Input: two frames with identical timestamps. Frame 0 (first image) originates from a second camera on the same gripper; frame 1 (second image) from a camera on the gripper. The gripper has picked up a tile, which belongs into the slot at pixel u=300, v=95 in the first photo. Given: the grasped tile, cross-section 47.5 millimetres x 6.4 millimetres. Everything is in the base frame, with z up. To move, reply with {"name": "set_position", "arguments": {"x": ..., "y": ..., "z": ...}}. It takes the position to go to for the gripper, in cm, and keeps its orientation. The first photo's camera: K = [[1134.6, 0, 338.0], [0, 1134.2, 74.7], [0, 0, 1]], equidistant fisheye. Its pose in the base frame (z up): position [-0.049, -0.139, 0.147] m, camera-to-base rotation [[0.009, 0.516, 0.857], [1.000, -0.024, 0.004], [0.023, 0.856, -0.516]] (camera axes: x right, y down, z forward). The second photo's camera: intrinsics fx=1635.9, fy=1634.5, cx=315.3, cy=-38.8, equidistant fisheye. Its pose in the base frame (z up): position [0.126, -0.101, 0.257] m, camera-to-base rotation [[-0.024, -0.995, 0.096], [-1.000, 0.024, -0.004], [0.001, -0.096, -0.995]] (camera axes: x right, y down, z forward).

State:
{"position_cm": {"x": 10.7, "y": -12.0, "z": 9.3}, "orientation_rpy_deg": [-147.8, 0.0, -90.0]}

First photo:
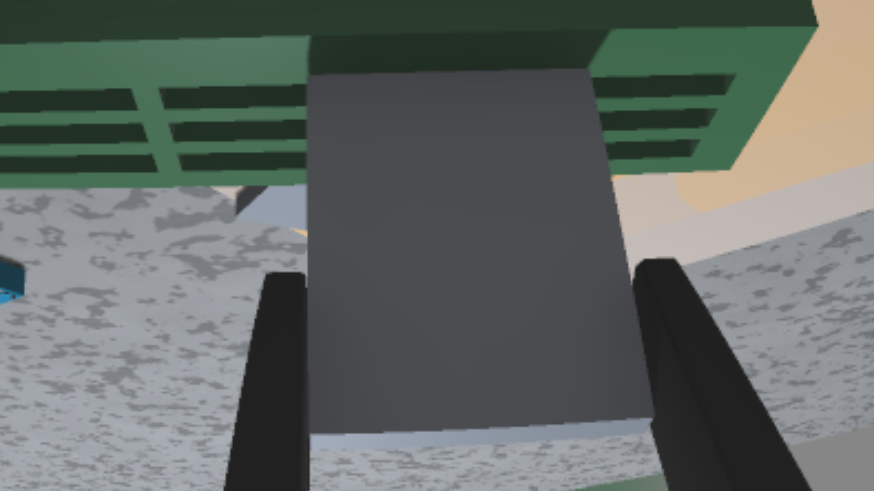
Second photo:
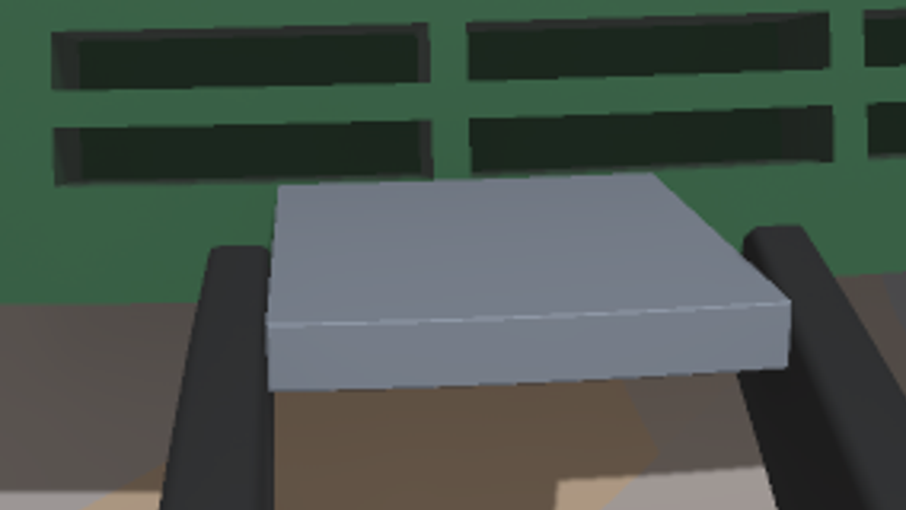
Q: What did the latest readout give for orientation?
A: [-147.8, 0.0, -90.0]

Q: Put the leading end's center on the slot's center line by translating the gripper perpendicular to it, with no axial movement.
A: {"name": "set_position", "arguments": {"x": 11.4, "y": -14.5, "z": 9.3}}

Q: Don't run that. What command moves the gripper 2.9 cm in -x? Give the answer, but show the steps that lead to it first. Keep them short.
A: Now at {"x": 10.7, "y": -12.0, "z": 9.3}
Move by {"x": -2.9, "y": 0.0, "z": 0.0}
x: 10.7 - 2.9 = 7.8
y: -12.0 + 0.0 = -12.0
z: 9.3 + 0.0 = 9.3
Final answer: {"name": "set_position", "arguments": {"x": 7.8, "y": -12.0, "z": 9.3}}
